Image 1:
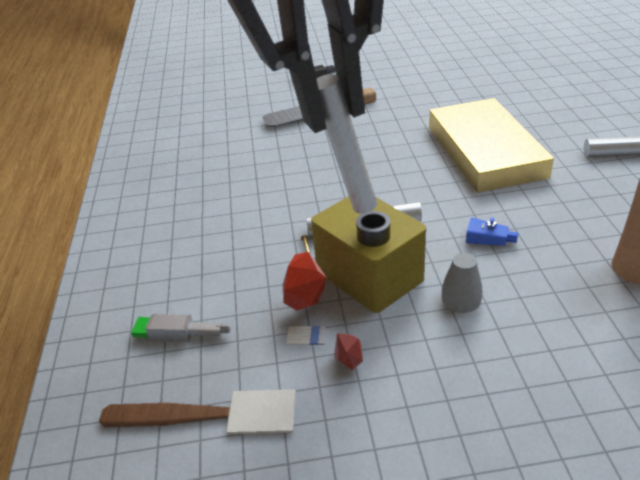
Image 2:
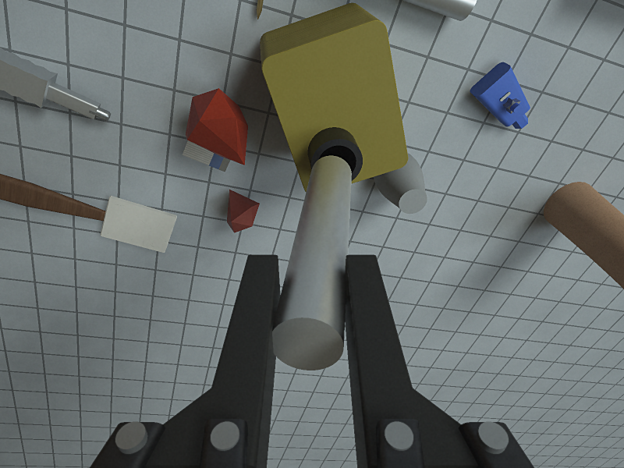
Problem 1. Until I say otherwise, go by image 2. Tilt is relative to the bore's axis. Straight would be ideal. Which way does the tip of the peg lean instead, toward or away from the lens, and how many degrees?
Away from the lens, 7.8°
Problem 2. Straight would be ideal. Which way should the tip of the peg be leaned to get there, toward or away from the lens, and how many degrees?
Toward the lens, 7.8°
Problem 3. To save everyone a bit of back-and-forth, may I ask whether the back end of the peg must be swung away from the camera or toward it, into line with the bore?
Away
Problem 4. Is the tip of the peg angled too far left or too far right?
Too far right
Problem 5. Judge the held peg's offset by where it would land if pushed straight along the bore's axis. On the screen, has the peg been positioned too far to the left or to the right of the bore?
It has been positioned too far to the left.
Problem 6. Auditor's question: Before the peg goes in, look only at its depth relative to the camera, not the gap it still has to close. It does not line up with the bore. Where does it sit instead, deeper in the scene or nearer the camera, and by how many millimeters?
Nearer the camera, 3.3 mm
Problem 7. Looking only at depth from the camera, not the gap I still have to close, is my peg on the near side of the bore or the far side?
It's on the near side.
